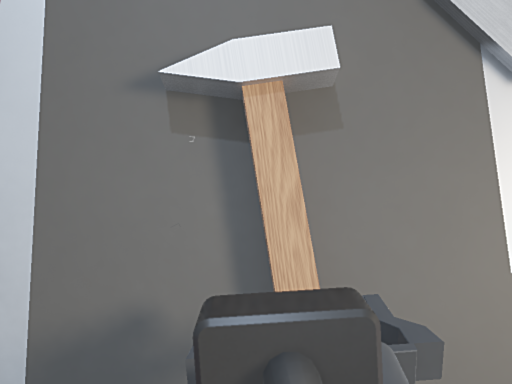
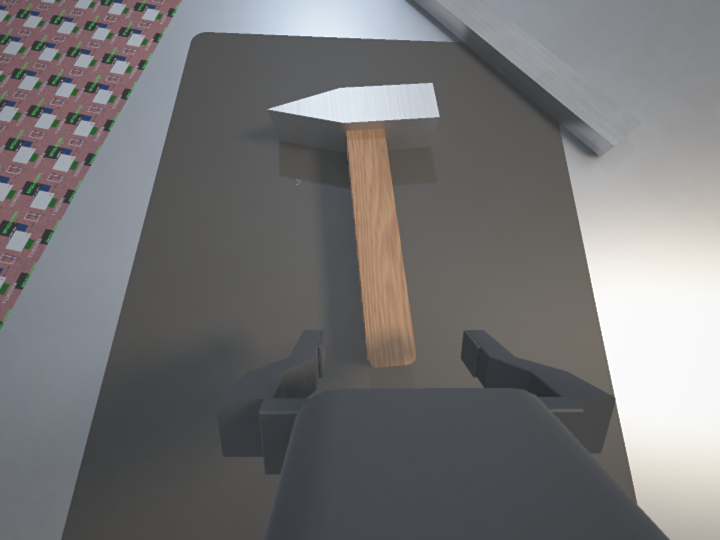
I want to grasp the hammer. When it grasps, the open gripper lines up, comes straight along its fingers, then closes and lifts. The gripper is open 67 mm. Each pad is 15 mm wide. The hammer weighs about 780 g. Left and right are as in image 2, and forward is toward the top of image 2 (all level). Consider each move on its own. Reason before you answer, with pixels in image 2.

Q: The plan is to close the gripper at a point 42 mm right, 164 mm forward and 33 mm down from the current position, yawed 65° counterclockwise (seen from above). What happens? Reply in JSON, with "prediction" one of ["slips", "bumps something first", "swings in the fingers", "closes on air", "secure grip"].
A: Open fingertips: (419, 157) and (450, 93)
Their height above the table: 17 mm
Way in: clear.
The fingers overlap it by 12 mm from their tips.
They meet a corner or a slope.
That's too steep for friction to hold.
Answer: {"prediction": "slips"}

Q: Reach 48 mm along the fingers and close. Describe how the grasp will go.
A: Open fingertips: (333, 307) and (434, 307)
Their height above the table: 8 mm
Way in: clear.
The fingers overlap it by 22 mm from their tips.
Width at the pads: 29 mm
Once gripped, the pads press on it about 5° from head-on.
Weight: about 780 g
Center of mass: (368, 129)
That's more twist than the pads can resist.
Answer: It swings in the fingers, since they grip too far from its center of mass.

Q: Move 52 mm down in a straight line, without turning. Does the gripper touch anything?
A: Path of the gripper's tip: (394, 344) to (383, 345)
Height above the table: 50 mm to -2 mm
After 46 mm, a finger hits the table at (449, 356).
Answer: Yes.
